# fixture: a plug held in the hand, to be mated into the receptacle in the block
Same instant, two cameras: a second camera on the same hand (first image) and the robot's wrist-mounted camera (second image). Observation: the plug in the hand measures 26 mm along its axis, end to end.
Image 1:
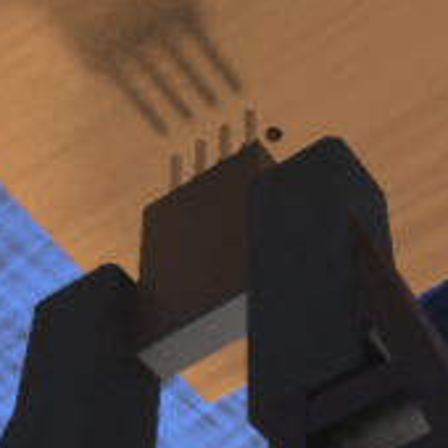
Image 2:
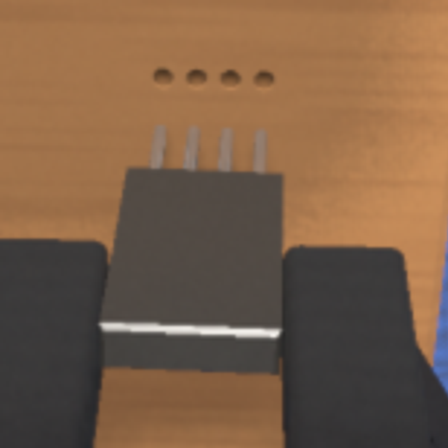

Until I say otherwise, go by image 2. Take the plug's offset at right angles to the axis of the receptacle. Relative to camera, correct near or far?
Near
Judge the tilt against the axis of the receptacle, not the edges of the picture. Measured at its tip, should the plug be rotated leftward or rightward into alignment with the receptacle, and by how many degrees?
Leftward, 1.7°
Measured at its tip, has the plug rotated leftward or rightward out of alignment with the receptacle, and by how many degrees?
Rightward, 1.7°
